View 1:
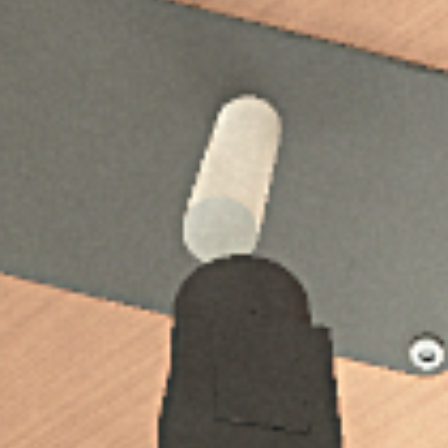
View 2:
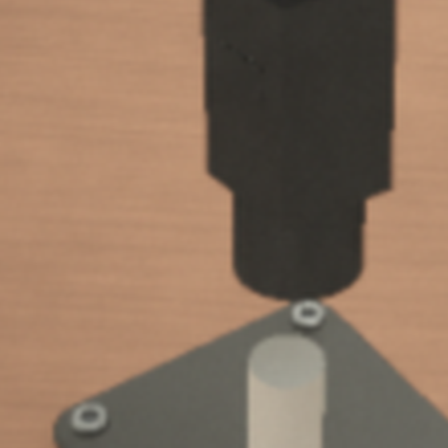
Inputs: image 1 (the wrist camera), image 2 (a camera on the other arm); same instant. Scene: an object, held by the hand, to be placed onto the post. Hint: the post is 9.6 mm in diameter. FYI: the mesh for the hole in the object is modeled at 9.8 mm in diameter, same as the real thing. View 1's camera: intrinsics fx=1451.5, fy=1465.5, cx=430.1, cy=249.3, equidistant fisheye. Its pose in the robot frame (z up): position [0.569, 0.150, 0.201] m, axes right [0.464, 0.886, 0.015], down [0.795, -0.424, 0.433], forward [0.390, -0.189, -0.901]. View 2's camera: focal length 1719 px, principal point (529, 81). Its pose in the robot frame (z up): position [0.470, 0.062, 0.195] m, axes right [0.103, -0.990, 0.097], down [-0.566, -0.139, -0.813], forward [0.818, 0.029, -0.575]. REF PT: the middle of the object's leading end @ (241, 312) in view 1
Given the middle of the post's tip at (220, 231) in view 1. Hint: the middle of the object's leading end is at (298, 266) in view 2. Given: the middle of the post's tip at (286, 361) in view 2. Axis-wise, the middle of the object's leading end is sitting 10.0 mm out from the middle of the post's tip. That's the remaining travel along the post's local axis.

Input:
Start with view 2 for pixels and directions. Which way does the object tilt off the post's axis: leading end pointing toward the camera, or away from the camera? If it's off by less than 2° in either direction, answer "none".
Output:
toward
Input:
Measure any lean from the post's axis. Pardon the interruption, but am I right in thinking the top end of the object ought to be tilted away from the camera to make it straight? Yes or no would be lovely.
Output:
No
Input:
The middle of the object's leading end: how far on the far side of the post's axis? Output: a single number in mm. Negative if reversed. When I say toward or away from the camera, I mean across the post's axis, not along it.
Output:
7
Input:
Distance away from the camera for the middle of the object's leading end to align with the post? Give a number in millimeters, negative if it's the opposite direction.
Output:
-7
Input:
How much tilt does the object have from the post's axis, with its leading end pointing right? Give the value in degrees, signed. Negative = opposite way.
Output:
1
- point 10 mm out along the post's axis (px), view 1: (210, 267)
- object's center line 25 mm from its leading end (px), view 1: (244, 443)
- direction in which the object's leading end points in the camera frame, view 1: [-0.12, -0.52, 0.85]
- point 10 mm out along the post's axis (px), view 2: (288, 303)
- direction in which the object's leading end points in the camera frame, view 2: [-0.06, 0.89, 0.46]
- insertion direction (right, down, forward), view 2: [-0.10, 0.81, 0.57]
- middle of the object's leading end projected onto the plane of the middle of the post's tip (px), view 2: (297, 324)
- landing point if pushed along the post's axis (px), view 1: (249, 275)
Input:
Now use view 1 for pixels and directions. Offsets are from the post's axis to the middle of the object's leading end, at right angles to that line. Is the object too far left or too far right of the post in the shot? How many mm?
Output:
Right, 5 mm
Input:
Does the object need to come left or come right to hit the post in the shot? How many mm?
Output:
Left, 5 mm
